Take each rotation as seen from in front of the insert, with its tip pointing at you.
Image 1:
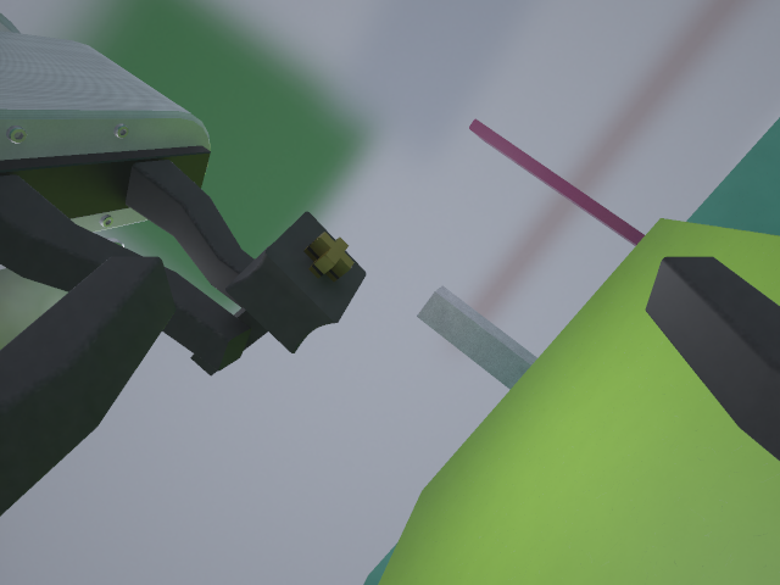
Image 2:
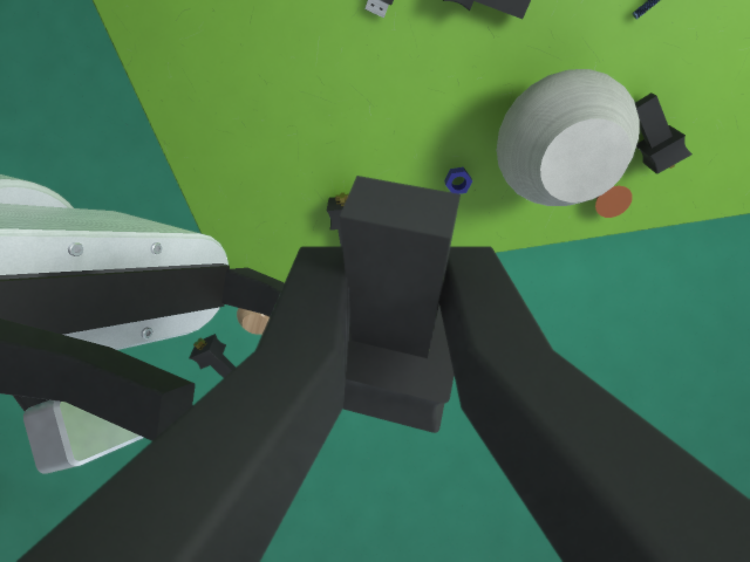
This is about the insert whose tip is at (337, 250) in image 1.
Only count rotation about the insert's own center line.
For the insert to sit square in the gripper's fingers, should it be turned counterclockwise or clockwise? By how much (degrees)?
15 deg clockwise

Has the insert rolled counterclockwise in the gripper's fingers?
yes
